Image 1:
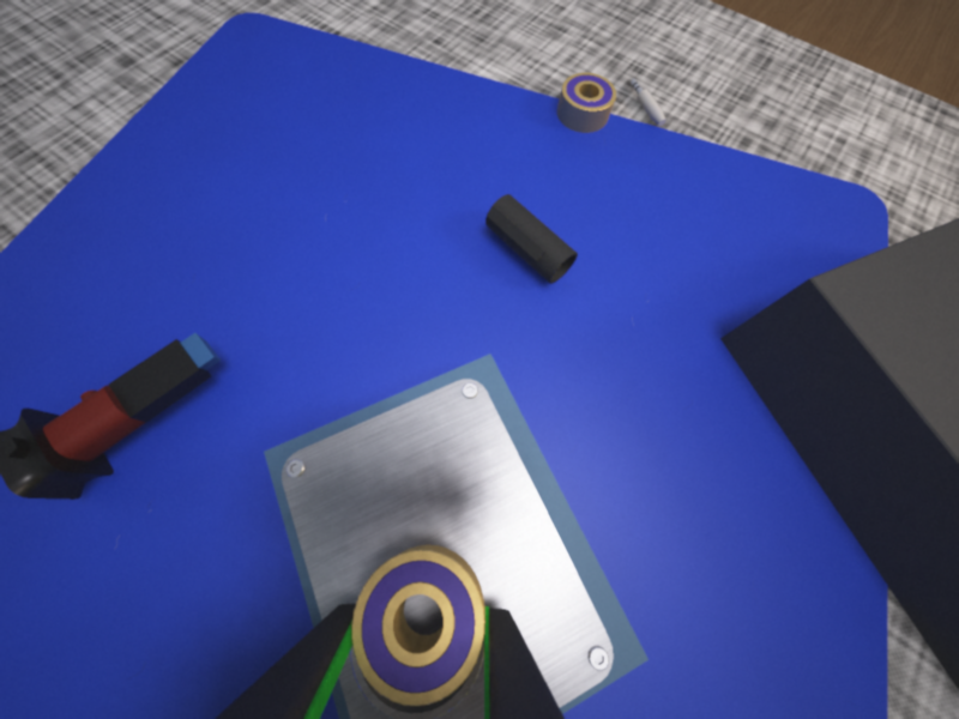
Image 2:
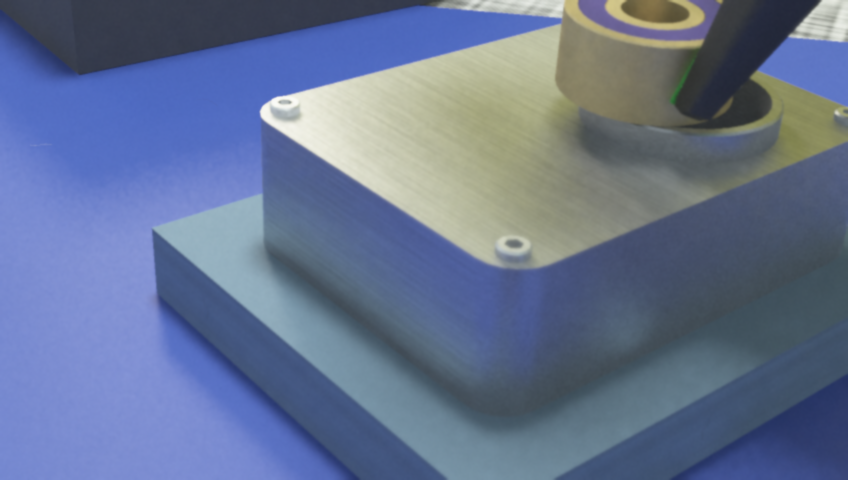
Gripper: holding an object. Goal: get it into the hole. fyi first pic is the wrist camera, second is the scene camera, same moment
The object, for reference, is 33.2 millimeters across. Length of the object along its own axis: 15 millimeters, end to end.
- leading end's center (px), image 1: [426, 609]
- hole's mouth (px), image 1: [418, 638]
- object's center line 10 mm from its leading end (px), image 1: [421, 618]
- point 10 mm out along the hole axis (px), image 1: [413, 650]
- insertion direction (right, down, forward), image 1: [-0.03, 0.35, 0.94]
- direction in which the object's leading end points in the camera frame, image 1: [0.00, 0.35, 0.94]
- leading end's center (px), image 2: [642, 86]
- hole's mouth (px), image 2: [682, 91]
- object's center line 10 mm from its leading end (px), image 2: [650, 36]
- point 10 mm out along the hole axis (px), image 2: [690, 41]
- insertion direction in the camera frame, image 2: [-0.05, 0.86, 0.50]
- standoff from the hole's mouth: 0.7 mm
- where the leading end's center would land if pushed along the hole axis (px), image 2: [642, 89]
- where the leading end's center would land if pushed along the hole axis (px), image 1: [426, 608]

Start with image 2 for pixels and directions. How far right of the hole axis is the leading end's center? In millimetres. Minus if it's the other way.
-7.3

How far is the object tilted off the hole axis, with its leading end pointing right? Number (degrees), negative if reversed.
-1

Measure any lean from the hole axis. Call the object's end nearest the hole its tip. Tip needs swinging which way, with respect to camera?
Toward the camera.

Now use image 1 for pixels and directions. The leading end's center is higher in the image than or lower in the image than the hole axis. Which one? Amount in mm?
7.2 mm higher

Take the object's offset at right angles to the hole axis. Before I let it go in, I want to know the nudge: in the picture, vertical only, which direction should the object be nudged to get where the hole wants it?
Down
